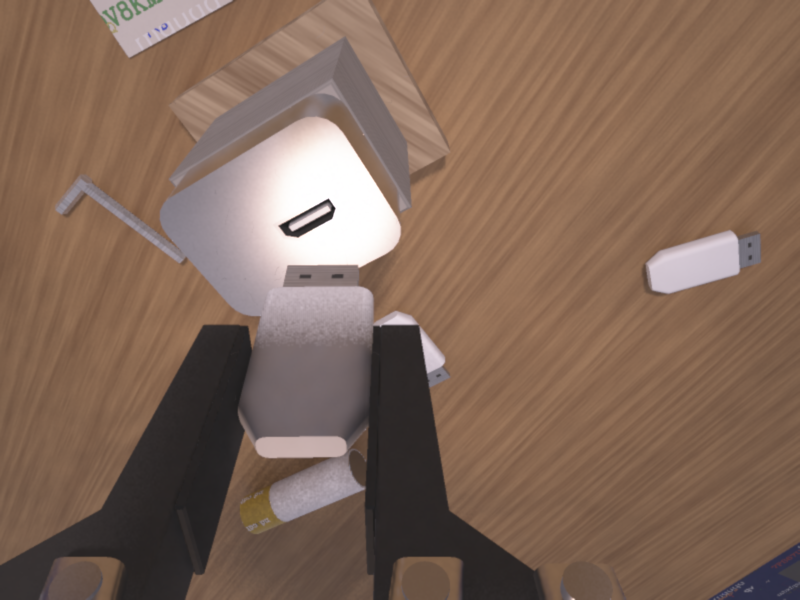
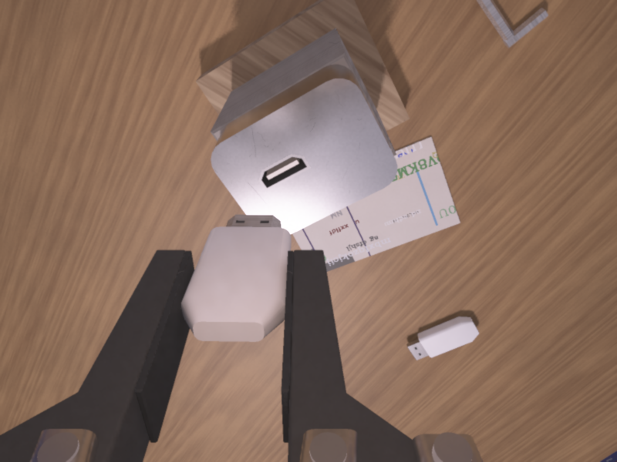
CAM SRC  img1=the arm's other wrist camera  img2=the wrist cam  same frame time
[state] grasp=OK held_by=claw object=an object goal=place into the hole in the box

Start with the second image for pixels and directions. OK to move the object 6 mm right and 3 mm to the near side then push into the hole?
No. Tilt the object's tail end 3° to the far side, pivoting on its tip. Twist it 30° counterclockwise, as seen from its tail end. Then make that move, and guide it straight in.
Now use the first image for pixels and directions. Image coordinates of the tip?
(323, 273)
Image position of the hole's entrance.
(309, 220)
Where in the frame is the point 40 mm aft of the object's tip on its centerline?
(303, 430)
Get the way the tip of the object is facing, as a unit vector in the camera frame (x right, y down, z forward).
[-0.02, -0.60, 0.80]
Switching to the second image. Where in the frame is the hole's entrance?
(282, 171)
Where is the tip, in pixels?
(254, 221)
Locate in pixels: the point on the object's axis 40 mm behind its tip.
(231, 320)
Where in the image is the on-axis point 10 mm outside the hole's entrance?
(280, 185)
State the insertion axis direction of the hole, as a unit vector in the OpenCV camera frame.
[0.01, -0.52, 0.86]
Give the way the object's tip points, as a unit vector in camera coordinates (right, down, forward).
[0.02, -0.47, 0.88]
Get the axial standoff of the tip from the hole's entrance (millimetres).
28 mm
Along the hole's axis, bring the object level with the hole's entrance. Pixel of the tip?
(263, 177)
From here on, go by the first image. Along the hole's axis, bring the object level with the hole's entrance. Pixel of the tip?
(334, 212)
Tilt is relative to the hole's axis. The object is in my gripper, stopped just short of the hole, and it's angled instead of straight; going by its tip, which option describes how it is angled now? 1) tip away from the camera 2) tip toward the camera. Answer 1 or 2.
2
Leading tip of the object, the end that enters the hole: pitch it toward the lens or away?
Away
